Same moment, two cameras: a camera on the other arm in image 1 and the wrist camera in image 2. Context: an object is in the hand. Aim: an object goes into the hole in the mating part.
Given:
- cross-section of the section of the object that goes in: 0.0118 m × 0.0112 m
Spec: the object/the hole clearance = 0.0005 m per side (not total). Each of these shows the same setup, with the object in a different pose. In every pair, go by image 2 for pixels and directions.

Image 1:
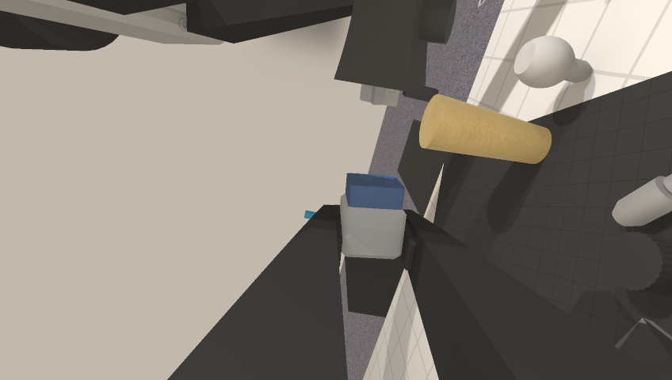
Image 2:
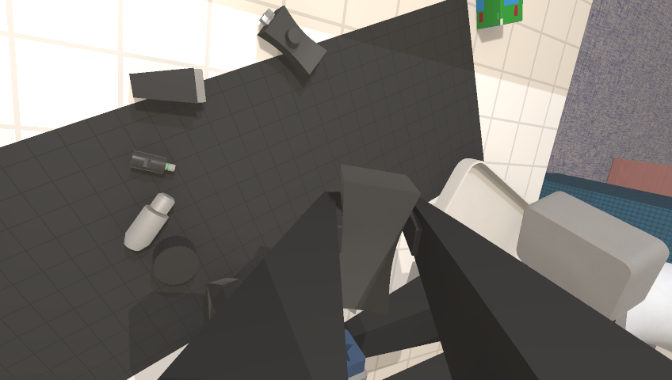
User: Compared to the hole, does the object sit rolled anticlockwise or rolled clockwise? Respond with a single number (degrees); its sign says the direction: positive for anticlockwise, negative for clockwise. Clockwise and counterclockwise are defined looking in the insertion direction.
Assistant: -26

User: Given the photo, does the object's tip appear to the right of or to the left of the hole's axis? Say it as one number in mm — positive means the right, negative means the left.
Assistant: 3

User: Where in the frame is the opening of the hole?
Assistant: (337, 350)

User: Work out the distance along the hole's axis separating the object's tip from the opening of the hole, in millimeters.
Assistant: 25

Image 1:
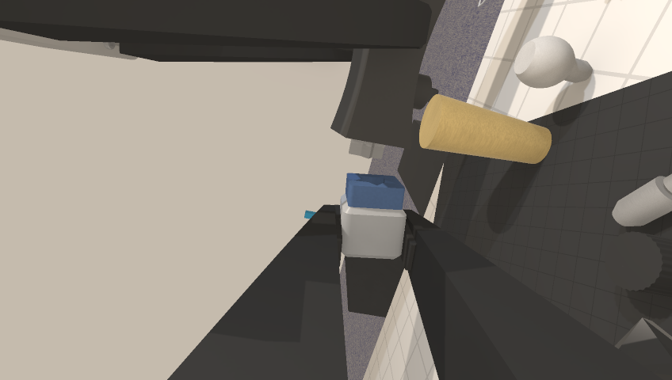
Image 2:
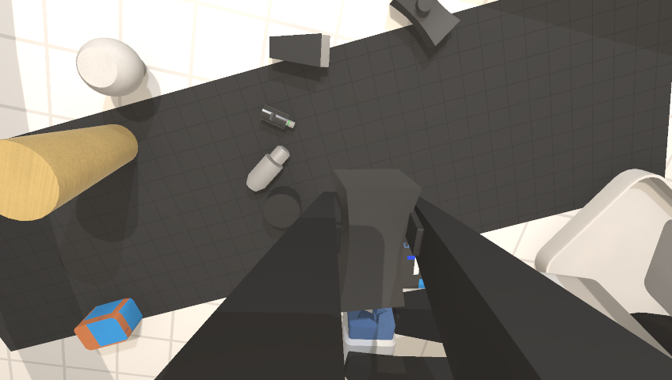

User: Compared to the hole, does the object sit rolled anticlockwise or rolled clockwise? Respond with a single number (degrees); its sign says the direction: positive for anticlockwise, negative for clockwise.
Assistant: 10

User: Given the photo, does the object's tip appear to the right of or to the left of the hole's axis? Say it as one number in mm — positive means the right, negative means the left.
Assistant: -3

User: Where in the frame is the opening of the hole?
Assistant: (370, 310)

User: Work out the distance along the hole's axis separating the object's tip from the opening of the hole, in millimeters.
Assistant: 7
